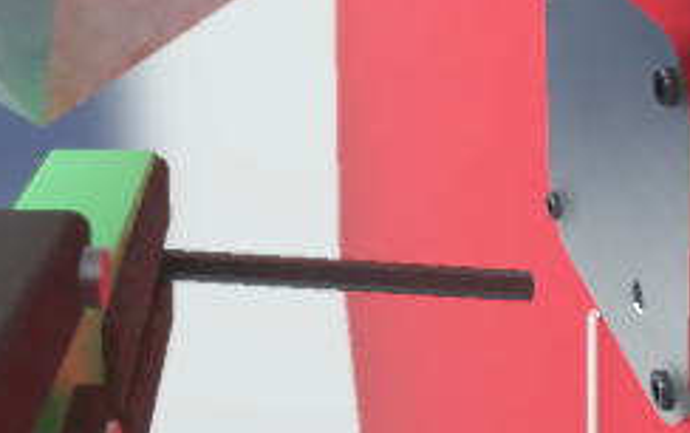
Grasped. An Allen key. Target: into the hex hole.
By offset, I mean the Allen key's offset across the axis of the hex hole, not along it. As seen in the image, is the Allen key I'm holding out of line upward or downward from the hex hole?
upward
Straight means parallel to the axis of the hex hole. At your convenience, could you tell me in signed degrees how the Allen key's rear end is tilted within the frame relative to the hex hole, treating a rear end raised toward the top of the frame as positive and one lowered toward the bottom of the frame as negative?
+9°
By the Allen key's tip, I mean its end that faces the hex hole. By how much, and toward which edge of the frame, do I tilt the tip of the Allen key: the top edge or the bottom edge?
9° toward the top edge
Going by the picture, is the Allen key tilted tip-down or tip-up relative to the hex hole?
tip-down
